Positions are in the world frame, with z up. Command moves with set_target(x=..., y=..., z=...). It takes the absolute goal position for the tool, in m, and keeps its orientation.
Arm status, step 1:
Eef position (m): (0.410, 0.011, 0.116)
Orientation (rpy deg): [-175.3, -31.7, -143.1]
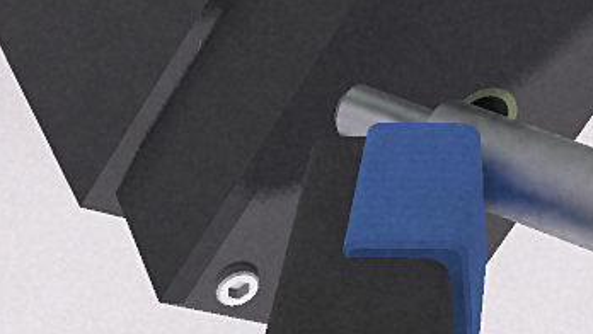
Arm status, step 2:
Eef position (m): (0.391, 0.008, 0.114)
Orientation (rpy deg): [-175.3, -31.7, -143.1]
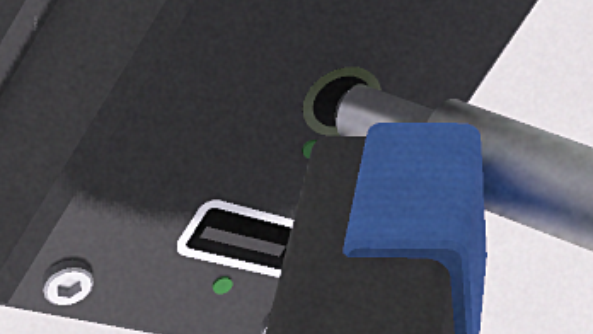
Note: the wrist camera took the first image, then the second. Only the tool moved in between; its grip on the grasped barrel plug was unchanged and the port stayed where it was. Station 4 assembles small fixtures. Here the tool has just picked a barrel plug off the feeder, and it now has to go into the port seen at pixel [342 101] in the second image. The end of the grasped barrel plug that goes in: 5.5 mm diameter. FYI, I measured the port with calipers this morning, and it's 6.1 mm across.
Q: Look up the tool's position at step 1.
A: (0.410, 0.011, 0.116)
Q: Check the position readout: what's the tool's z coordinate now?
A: 0.114
